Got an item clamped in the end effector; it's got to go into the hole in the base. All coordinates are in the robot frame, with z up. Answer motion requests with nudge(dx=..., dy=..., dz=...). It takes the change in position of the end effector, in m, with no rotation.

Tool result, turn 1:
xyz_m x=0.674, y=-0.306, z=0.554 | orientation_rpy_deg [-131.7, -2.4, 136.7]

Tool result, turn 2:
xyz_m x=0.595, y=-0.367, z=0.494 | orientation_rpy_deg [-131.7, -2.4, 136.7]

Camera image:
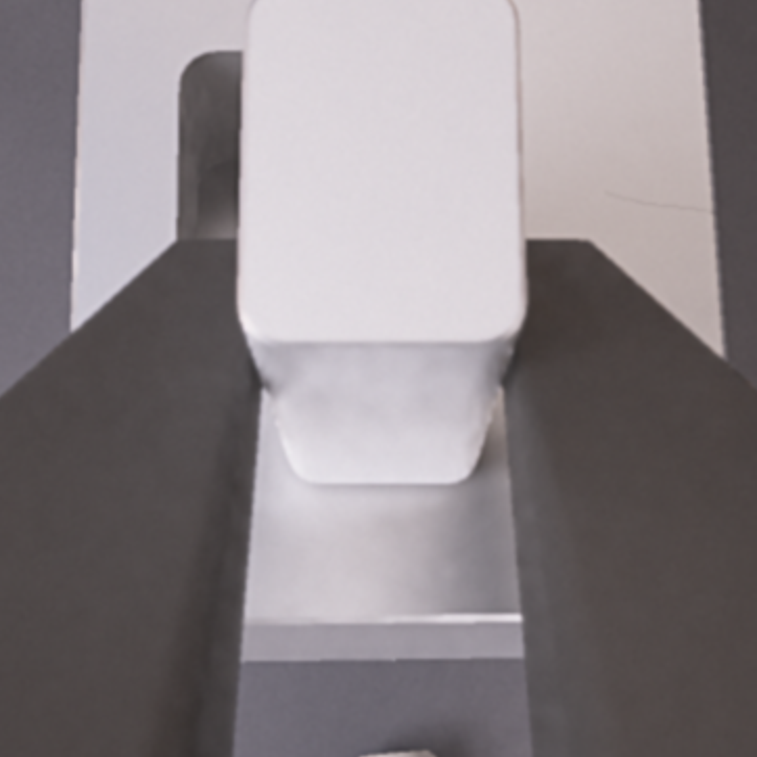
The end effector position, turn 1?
x=0.674, y=-0.306, z=0.554
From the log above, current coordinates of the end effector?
x=0.595, y=-0.367, z=0.494
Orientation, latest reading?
[-131.7, -2.4, 136.7]
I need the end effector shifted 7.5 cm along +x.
nudge(dx=0.075, dy=0.000, dz=0.000)
